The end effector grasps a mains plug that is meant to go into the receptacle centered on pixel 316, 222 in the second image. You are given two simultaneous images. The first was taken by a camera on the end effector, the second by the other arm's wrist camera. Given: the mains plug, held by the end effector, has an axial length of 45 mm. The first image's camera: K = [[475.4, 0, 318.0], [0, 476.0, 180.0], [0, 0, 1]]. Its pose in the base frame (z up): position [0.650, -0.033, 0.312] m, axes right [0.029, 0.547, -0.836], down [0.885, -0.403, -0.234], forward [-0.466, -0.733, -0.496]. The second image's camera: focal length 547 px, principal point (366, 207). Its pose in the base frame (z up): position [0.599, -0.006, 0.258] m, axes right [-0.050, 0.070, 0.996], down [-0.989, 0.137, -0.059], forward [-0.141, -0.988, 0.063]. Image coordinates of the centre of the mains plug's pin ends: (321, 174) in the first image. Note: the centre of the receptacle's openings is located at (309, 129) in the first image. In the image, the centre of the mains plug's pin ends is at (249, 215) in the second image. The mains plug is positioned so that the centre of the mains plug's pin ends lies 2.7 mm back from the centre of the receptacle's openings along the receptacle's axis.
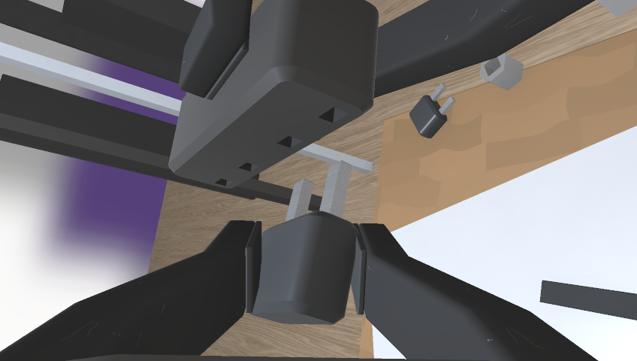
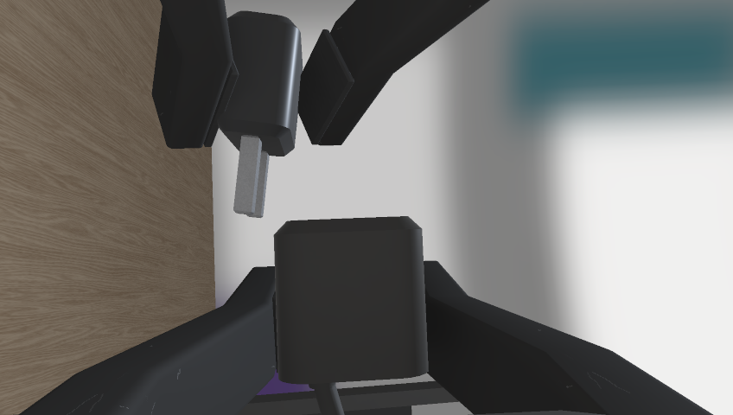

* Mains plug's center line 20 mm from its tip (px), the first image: (307, 234)
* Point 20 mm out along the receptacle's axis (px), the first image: (301, 201)
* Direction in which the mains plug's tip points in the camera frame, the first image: [0.21, -0.90, 0.39]
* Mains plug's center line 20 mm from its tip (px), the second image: (258, 135)
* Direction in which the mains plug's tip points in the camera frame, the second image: [-0.09, 0.99, -0.06]
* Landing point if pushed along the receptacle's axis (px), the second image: (249, 226)
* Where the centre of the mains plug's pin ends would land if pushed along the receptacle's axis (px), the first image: (322, 166)
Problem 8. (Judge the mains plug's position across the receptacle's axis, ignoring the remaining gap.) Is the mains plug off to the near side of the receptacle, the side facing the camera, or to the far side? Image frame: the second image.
far
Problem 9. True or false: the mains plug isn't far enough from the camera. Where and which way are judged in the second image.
False
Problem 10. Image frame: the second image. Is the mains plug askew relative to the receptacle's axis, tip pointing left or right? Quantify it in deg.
8° left
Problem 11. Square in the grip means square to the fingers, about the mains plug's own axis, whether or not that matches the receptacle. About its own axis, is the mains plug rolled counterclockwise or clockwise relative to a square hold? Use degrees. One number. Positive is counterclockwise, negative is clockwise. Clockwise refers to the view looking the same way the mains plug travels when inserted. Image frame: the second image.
-30
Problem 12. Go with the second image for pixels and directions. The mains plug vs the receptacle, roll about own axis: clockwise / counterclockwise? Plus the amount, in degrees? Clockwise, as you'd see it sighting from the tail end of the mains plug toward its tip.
2° counterclockwise
